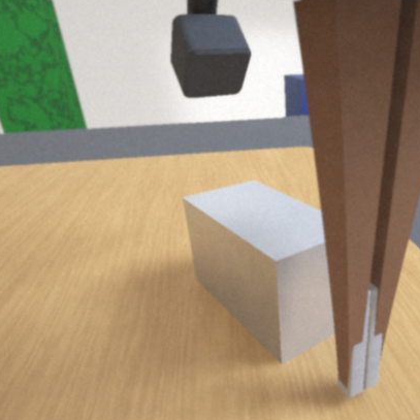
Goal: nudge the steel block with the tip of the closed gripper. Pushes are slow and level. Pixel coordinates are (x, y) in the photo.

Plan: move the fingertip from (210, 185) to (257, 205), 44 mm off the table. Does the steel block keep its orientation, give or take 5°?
No.

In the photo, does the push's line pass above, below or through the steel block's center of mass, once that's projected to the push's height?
Above it

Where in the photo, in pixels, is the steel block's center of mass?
(265, 258)

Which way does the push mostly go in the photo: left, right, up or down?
right
